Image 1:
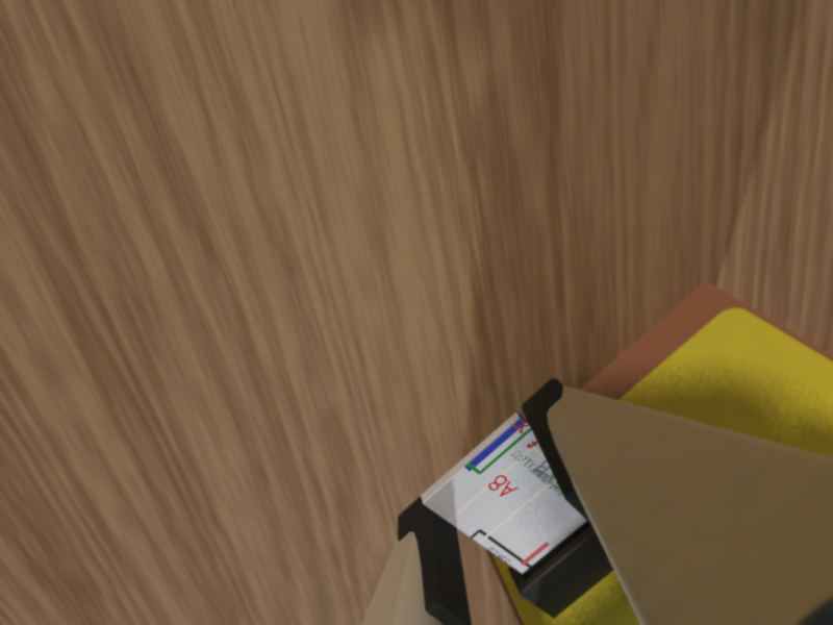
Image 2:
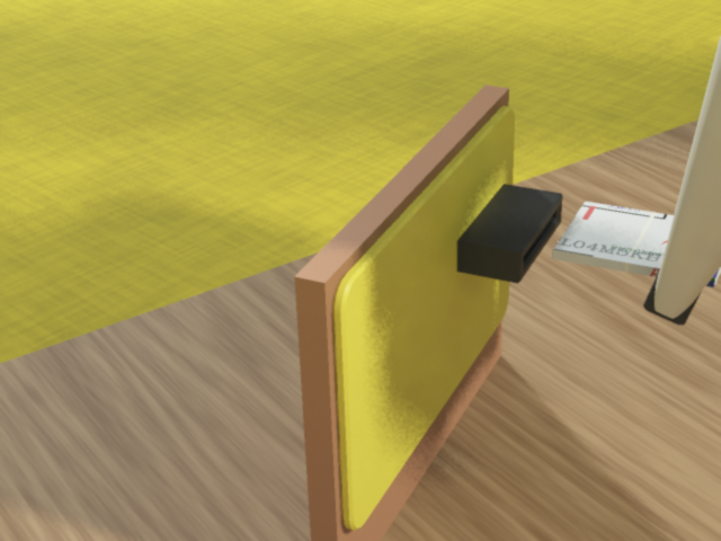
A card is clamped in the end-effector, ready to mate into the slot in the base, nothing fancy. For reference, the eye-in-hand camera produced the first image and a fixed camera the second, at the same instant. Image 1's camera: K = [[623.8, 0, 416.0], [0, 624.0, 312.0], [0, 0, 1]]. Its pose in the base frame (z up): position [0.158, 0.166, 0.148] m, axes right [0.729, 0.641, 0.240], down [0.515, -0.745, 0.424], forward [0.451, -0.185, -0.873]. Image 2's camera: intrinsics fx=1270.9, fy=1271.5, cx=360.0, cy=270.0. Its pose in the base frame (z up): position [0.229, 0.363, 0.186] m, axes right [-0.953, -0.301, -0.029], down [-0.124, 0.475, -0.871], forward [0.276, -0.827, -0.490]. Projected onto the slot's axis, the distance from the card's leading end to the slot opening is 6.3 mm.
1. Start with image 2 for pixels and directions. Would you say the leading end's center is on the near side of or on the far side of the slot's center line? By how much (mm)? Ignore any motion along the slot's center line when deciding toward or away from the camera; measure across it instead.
4 mm to the near side
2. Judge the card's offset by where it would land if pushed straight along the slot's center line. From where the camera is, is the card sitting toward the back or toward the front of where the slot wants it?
front
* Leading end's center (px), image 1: (564, 533)
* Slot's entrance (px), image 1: (563, 538)
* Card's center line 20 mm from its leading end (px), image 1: (507, 488)
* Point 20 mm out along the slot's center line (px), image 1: (510, 495)
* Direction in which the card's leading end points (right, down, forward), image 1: [0.65, 0.60, 0.47]
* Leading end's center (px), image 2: (568, 229)
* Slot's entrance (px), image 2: (542, 237)
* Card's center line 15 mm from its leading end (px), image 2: (640, 241)
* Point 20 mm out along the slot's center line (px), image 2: (635, 253)
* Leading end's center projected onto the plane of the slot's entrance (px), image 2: (539, 224)
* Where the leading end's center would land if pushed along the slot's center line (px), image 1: (580, 546)
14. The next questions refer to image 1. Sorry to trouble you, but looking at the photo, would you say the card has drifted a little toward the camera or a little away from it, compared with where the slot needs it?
toward
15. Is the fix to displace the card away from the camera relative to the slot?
Yes
